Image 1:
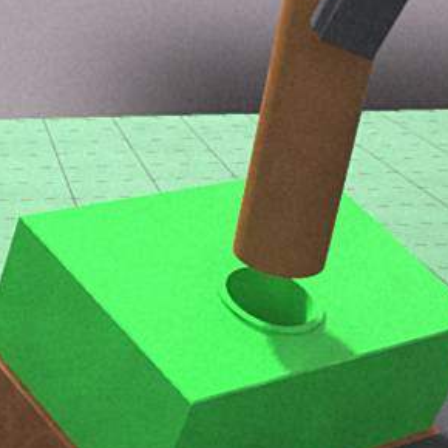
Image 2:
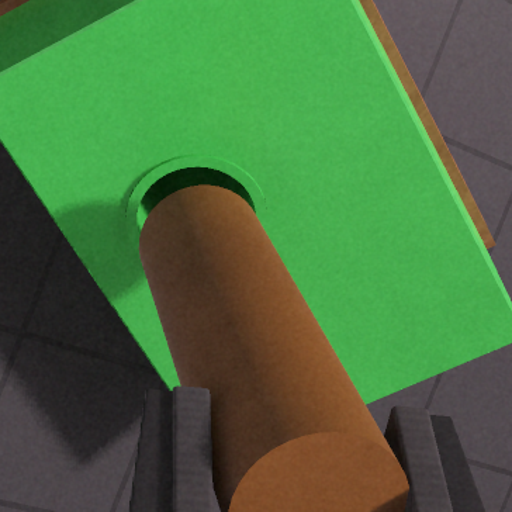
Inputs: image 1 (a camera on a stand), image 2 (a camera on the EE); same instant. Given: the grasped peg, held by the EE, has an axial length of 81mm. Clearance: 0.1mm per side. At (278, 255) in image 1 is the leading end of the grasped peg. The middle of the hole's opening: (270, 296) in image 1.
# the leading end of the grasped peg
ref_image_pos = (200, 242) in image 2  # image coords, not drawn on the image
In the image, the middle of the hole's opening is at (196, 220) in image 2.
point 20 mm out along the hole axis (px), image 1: (297, 232)
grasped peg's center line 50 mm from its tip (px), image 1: (321, 63)
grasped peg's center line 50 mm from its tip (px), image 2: (262, 382)
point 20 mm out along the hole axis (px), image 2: (199, 274)
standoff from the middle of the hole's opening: 12.1 mm
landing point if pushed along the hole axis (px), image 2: (198, 211)
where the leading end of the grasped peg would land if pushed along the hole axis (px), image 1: (262, 294)

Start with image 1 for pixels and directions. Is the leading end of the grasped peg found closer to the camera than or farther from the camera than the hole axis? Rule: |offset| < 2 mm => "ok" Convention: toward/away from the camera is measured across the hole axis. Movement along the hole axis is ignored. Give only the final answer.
ok

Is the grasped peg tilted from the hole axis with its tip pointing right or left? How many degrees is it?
right, 9°

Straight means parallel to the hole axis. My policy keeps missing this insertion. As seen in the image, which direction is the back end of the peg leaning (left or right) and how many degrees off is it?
Left, 9 degrees

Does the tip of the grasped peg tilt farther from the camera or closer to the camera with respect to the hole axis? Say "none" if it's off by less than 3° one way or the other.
closer

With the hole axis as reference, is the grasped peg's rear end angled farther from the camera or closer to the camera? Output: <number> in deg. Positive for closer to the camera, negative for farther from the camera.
-6

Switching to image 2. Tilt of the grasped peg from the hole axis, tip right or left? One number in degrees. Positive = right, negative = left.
-9
